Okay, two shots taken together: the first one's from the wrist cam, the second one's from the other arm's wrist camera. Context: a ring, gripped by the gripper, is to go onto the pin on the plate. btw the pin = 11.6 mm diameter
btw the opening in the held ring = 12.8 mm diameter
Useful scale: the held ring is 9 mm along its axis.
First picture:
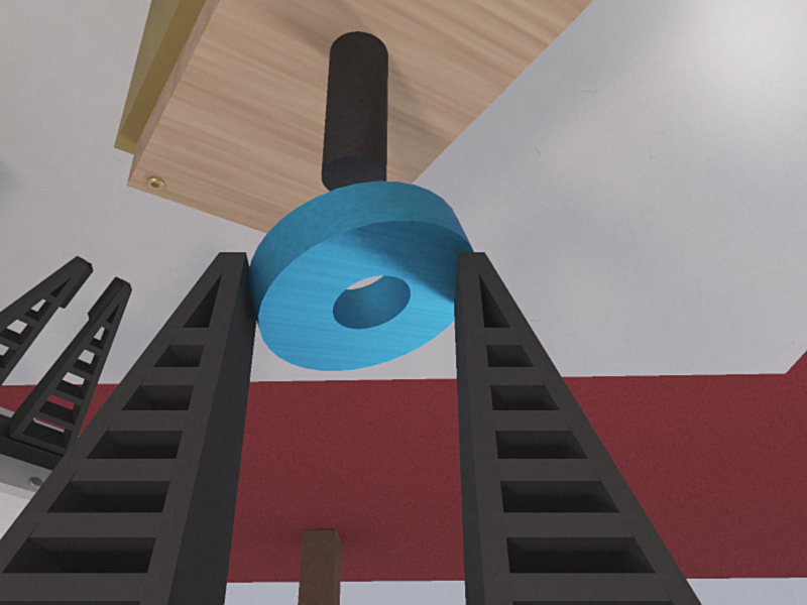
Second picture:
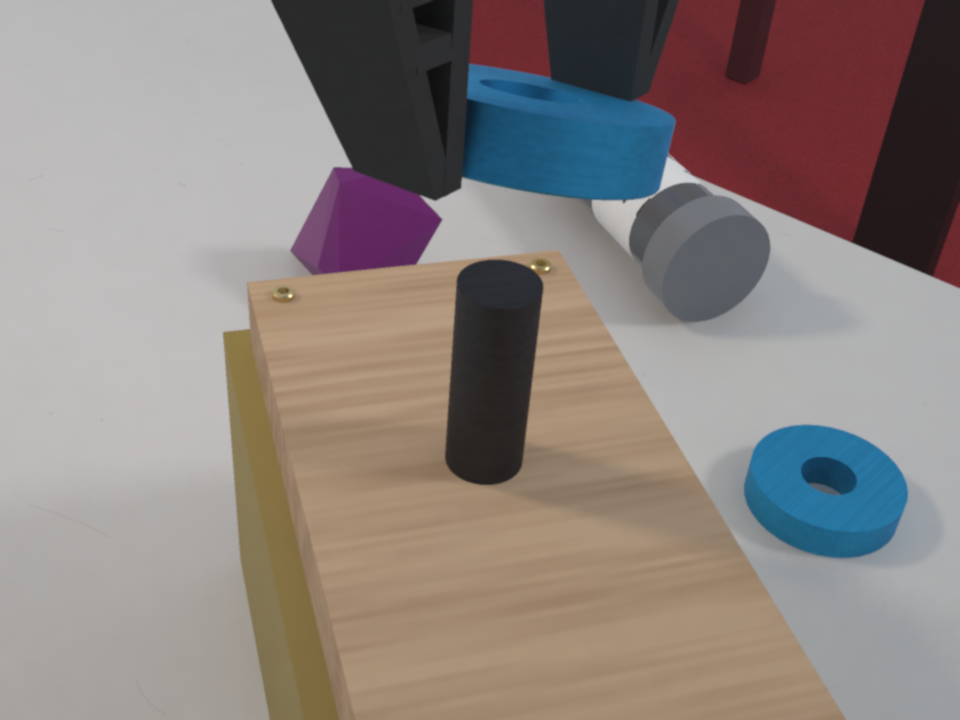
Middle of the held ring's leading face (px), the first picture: (357, 263)
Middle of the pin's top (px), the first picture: (354, 178)
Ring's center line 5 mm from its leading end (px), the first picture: (365, 286)
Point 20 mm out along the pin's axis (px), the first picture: (350, 273)
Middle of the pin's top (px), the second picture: (500, 283)
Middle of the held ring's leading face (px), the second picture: (517, 160)
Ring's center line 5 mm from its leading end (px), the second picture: (525, 120)
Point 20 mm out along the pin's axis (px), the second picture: (512, 148)
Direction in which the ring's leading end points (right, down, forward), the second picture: [-0.18, 0.92, 0.34]
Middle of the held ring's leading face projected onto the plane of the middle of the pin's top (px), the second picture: (505, 280)
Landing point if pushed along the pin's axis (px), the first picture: (360, 178)
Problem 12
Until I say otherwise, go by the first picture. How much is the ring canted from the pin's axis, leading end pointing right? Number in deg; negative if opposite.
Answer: -17
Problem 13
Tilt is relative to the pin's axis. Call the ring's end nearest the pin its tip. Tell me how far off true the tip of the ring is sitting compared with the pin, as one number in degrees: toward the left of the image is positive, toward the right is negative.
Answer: 17°
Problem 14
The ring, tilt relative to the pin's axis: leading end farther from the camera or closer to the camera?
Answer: Farther
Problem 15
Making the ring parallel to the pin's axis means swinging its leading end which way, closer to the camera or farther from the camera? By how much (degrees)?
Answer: Closer, 8°
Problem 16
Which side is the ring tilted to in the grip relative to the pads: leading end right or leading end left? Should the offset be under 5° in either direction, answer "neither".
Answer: Left
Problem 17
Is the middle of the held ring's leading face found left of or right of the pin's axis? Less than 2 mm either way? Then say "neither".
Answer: neither
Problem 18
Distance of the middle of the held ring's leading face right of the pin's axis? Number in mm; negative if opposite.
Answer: 1
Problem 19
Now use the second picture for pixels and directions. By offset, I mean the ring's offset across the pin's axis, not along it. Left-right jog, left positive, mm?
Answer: 1 mm
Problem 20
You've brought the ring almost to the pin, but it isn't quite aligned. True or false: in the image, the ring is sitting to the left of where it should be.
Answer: False
